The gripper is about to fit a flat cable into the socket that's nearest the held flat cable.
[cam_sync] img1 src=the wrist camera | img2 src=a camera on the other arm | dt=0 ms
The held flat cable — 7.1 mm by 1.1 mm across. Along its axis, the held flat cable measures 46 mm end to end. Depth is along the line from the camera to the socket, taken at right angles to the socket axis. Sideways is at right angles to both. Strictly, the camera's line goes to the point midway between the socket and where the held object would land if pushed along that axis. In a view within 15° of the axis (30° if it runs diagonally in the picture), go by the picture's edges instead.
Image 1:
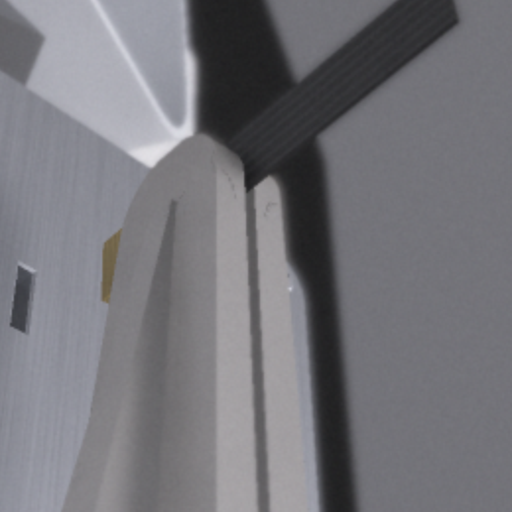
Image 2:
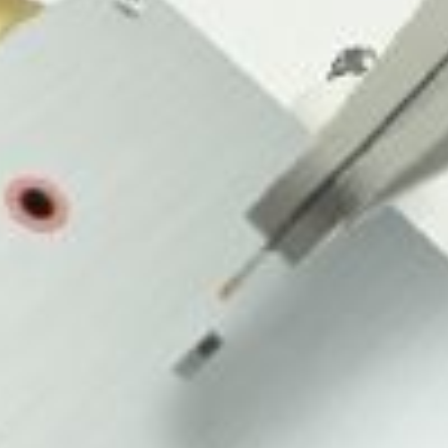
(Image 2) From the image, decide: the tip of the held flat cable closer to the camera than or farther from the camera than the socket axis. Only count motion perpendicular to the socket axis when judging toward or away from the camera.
Farther
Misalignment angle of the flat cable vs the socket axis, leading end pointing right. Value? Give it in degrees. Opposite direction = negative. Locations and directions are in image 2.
-2.9
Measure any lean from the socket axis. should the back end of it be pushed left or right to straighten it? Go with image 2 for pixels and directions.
left
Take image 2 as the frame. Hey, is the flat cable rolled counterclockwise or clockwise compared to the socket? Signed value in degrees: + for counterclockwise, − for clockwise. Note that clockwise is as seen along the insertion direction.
2.3
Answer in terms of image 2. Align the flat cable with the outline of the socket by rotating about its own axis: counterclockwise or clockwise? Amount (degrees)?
2.3 degrees clockwise
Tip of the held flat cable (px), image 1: (106, 273)
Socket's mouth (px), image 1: (23, 297)
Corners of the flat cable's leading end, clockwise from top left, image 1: (103, 243), (111, 247), (110, 304), (101, 300)
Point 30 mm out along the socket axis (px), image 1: (224, 145)
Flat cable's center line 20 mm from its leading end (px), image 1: (240, 163)
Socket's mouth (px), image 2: (199, 355)
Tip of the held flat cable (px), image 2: (236, 280)
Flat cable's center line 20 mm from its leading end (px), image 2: (329, 182)
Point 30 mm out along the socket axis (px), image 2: (325, 204)
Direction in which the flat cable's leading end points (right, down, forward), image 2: [-0.47, 0.53, 0.71]
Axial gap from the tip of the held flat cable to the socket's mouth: 11 mm
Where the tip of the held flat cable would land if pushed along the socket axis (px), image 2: (194, 331)
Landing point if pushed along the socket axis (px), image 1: (38, 323)
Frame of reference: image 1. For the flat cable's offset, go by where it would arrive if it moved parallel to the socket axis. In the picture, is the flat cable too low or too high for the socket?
It's too low in the picture.
